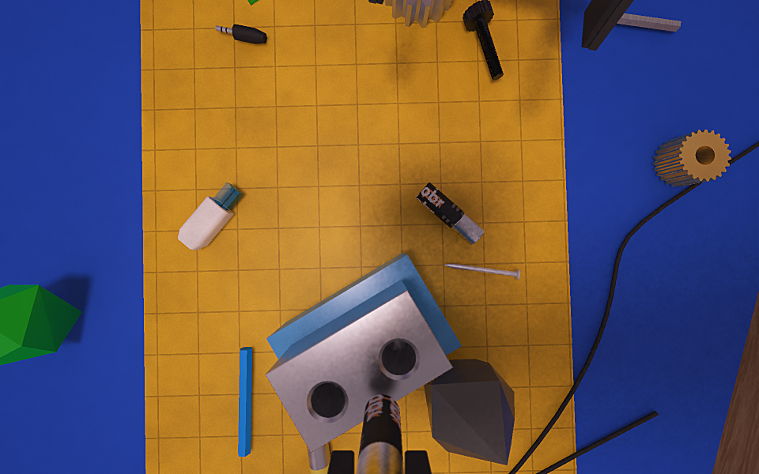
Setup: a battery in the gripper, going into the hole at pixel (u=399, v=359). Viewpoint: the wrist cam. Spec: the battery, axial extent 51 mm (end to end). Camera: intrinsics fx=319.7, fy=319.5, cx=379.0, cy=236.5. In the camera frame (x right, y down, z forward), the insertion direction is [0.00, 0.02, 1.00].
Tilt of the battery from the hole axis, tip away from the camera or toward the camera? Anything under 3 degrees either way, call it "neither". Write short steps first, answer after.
If it were straight, the battery would be seen about 28° from end-on
It's seen about 27° from end-on
Its tail end leans 28 - 27 = 1° toward the camera, so its tip points away from the camera
Answer: neither
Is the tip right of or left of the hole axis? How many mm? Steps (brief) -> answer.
Tip at (382,411), hole at (399,359)
Gap along the axis ≈ 13.4 mm
Pushed straight in, it lands at (382,395)
Its miss has a component of 19.7 px left
Scale that way ≈ 2.22 px/mm
Offset = 19.7 / 2.22 = 8.9 mm
Answer: Left, 8.9 mm
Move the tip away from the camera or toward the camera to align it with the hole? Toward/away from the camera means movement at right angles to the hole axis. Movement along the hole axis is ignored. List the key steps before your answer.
Tip at (382,411), hole at (399,359)
Gap along the axis ≈ 13.4 mm
Pushed straight in, it lands at (382,395)
Its miss has a component of 35.2 px away from the camera
Scale that way ≈ 2.24 px/mm
Offset = 35.2 / 2.24 = 15.7 mm
Answer: Toward
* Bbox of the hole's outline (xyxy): [381, 341, 416, 376]
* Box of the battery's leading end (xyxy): [365, 394, 399, 429]
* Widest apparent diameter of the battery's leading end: 35 px
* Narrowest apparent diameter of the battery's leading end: 35 px
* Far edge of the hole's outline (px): (400,376)
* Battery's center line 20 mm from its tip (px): (381,441)
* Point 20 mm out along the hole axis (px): (402,377)
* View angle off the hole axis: 20 degrees
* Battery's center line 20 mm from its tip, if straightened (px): (382,442)
